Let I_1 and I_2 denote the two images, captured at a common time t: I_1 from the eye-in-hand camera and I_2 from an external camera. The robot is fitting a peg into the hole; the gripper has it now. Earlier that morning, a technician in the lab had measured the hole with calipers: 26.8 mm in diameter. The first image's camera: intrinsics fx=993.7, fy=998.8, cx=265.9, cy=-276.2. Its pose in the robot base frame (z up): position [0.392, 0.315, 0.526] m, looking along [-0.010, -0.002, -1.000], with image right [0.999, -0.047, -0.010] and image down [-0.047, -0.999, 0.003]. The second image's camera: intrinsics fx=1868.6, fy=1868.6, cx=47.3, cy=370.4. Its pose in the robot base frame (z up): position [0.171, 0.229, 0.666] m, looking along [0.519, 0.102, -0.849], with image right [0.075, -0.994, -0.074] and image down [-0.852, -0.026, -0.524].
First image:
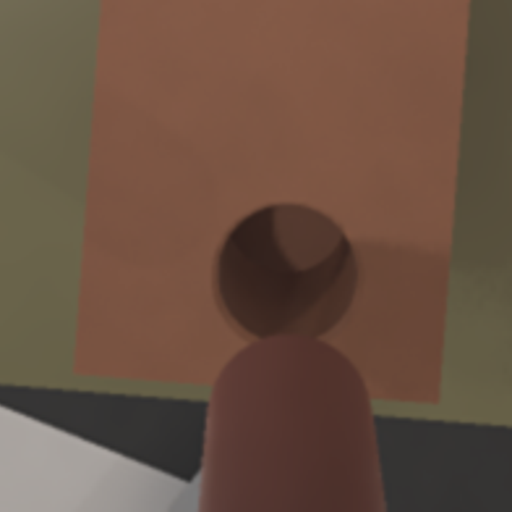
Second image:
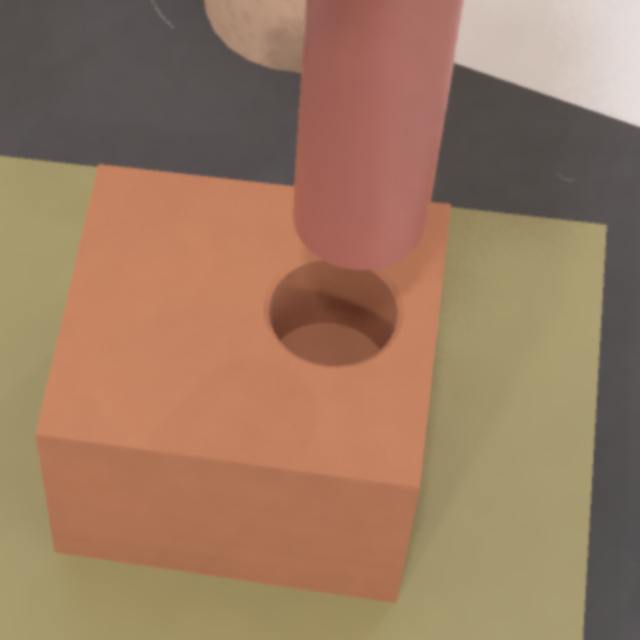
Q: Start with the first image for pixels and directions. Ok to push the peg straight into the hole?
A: No. Move the peg 3 mm closer to the camera. Then slide it straight in.
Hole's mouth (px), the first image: (287, 277)
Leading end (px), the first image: (289, 416)
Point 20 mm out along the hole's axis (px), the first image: (288, 343)
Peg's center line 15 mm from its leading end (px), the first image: (291, 490)
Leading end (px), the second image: (359, 215)
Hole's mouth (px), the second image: (333, 308)
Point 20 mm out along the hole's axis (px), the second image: (339, 253)
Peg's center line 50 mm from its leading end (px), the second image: (379, 41)
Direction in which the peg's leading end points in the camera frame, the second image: [0.07, 0.52, 0.85]
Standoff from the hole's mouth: 33 mm
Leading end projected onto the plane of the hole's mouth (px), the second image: (348, 309)
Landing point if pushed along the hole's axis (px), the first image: (287, 294)
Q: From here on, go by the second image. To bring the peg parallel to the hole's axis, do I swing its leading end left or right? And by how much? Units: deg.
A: 0.0°
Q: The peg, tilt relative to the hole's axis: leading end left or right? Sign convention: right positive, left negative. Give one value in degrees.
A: 0.0
